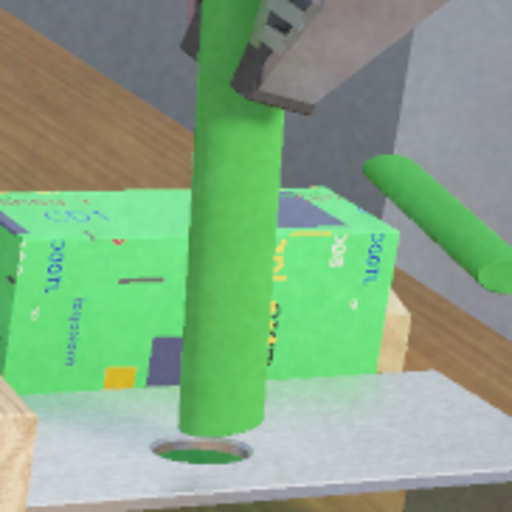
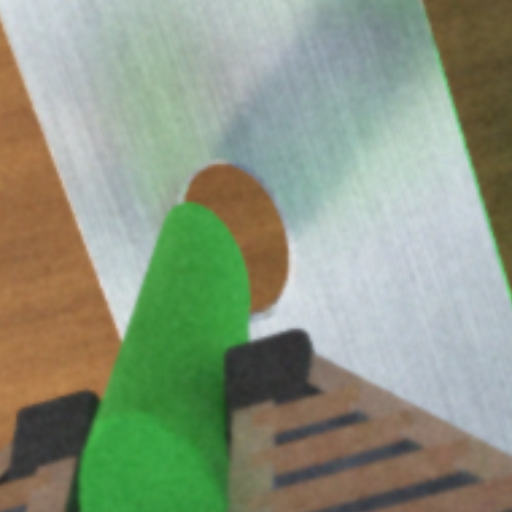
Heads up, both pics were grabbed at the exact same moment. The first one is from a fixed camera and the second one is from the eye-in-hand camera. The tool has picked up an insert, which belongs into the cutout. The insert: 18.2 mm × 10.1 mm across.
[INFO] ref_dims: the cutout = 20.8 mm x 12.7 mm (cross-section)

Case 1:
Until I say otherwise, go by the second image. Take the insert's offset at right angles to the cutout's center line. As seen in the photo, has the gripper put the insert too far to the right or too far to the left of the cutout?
It has put it too far to the left.

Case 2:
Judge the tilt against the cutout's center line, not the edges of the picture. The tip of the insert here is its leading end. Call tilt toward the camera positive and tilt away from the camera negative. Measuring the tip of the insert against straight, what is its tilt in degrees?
-7°

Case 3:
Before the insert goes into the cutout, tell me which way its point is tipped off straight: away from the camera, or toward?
Away

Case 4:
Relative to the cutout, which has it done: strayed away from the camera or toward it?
away

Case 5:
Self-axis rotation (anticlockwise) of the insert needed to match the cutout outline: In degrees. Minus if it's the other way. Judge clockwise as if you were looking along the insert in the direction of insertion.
0

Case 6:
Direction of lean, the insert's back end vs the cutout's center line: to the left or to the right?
Left

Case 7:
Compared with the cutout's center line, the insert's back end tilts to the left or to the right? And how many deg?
Left, 3°
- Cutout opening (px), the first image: x=201, y=449
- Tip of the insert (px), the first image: x=220, y=424
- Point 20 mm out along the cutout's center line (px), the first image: x=216, y=353
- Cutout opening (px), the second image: x=236, y=241
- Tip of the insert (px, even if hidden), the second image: x=204, y=271
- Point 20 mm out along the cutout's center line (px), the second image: x=246, y=289
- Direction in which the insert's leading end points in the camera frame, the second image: [0.04, -0.19, 0.98]
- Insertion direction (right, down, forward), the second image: [-0.03, -0.29, 0.96]
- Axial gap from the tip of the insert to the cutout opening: 7.1 mm
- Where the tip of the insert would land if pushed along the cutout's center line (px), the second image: x=202, y=255
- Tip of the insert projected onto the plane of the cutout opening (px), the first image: x=215, y=459

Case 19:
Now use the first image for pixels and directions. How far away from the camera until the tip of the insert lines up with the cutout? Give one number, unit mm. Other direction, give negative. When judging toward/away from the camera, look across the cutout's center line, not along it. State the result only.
3.6

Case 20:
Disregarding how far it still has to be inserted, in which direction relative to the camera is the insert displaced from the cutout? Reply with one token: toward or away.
toward

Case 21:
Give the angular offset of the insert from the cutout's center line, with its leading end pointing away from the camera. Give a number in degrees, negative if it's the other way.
6

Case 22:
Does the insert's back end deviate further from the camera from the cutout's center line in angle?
No
